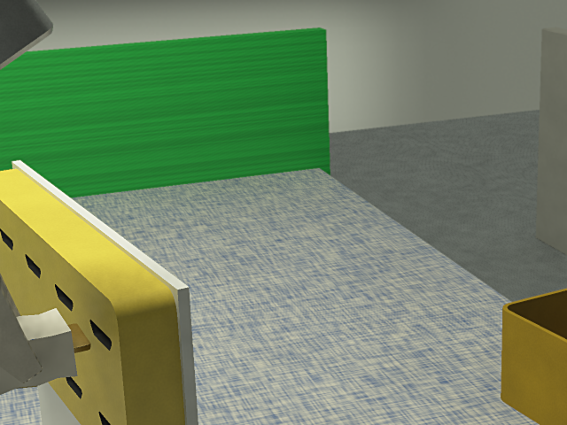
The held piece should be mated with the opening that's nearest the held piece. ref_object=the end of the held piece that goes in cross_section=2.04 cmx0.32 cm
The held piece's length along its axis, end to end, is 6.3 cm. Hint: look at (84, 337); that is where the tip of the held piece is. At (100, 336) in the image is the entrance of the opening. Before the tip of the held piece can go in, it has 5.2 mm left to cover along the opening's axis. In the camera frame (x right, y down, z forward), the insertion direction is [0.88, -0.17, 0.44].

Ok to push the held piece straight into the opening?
Not yet. Tilt the held piece's rear end 5° to the near side, pivoting on its tip. Shift the held piece 1 mm toward the bottom of the picture and 2 mm to the near side. Then push it straight in.
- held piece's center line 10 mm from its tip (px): (55, 344)
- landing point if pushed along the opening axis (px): (99, 334)
